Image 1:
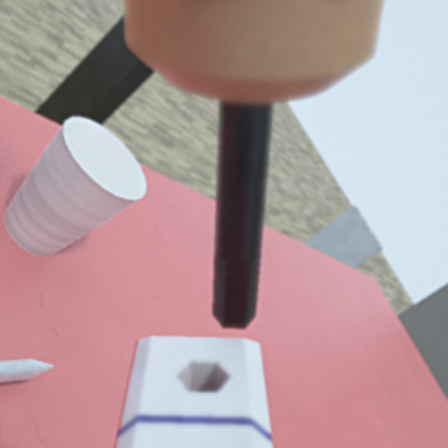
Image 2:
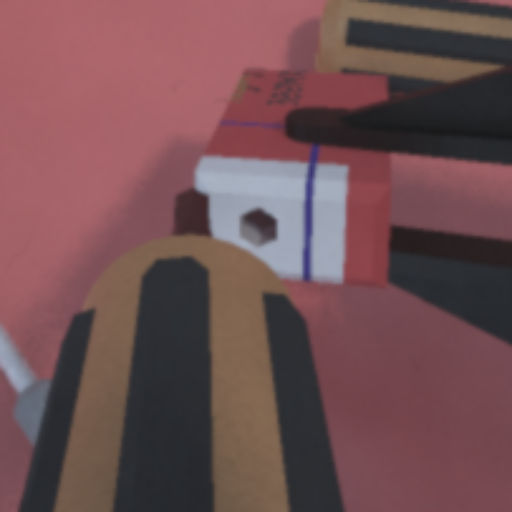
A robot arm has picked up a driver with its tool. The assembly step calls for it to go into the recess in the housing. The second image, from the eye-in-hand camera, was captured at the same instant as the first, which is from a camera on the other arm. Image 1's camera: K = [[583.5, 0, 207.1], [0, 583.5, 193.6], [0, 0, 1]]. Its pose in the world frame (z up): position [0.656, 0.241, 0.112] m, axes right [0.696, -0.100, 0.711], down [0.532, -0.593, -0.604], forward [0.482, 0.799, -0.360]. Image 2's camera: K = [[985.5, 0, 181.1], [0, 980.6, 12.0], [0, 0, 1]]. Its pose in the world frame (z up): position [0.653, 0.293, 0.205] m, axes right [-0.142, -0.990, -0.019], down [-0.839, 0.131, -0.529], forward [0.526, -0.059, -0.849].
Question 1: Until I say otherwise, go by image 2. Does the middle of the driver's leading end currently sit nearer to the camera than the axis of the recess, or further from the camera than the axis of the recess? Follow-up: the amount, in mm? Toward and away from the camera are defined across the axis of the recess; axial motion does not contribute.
Nearer, 0.7 mm
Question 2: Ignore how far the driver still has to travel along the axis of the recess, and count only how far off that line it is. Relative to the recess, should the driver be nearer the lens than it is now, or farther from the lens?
Farther
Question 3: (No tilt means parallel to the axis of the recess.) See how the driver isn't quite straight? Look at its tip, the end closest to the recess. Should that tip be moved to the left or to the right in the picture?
Right
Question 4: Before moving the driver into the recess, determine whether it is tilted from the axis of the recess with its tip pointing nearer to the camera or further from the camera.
Further
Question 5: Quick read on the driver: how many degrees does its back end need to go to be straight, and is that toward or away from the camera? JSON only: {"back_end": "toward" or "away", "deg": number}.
{"back_end": "away", "deg": 3}
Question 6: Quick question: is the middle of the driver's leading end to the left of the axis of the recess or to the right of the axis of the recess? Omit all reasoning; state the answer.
Left
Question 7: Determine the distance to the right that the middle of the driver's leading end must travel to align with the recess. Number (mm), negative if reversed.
+9.3
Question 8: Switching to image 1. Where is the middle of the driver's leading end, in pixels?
[233, 317]
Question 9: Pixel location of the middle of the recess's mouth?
[203, 375]
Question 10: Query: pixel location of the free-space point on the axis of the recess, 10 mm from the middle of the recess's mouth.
[205, 292]
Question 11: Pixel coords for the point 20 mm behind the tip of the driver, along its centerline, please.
[242, 168]
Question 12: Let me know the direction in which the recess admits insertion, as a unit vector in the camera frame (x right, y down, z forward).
[-0.02, 0.94, 0.35]
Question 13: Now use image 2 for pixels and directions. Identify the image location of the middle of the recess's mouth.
[258, 228]
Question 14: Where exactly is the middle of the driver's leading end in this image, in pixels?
[192, 204]
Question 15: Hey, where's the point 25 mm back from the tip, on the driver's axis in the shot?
[190, 296]
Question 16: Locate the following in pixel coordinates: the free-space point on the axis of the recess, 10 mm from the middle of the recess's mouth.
[248, 261]
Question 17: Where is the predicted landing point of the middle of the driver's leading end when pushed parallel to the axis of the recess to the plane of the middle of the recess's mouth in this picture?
[194, 199]
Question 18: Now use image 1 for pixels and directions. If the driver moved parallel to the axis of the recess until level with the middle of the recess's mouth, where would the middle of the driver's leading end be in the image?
[233, 329]
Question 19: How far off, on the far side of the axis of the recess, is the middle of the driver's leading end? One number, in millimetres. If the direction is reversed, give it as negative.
+8.8
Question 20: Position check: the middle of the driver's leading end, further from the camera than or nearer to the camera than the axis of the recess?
Further
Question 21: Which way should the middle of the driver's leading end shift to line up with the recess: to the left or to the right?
Left
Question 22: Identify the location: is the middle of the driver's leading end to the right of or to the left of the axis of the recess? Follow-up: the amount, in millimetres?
Right, 3.2 mm
